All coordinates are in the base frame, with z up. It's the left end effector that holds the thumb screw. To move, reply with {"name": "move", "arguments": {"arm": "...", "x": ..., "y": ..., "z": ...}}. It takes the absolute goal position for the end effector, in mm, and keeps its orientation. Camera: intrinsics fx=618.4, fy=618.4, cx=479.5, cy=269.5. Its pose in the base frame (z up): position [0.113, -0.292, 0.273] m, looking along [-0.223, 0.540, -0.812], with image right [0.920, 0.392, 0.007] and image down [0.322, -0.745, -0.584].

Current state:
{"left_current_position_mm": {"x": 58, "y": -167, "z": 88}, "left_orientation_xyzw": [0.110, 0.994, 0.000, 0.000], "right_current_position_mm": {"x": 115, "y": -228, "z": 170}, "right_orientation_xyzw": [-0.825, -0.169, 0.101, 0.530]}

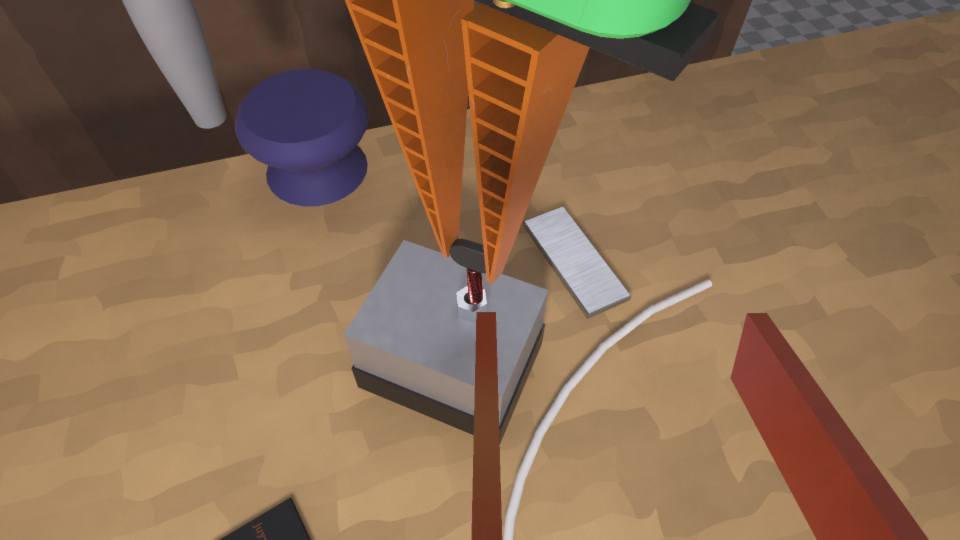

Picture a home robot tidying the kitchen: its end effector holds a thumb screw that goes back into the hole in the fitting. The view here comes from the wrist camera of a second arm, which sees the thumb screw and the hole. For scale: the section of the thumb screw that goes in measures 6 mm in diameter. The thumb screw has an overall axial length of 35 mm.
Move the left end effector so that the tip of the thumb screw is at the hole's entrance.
{"name": "move", "arguments": {"arm": "left", "x": 55, "y": -165, "z": 84}}
